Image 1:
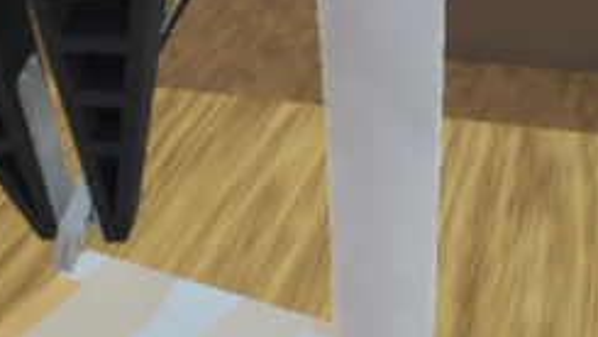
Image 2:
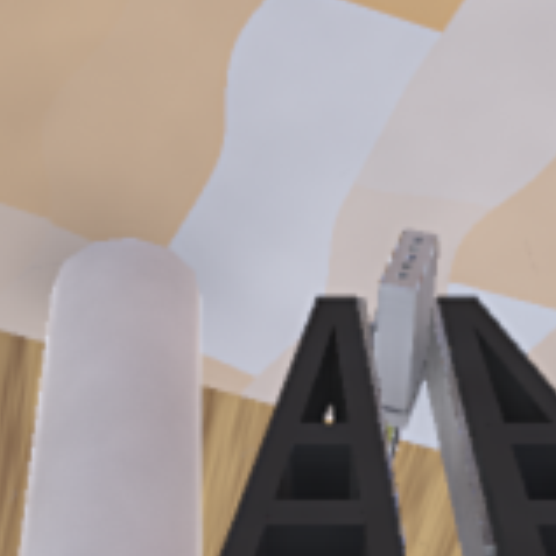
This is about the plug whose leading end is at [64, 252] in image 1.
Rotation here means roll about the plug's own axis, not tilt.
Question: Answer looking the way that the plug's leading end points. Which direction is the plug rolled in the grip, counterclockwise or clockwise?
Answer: Counterclockwise

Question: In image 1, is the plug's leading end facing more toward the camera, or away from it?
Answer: Toward

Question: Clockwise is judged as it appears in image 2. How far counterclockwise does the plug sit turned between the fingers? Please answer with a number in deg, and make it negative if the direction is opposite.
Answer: -20
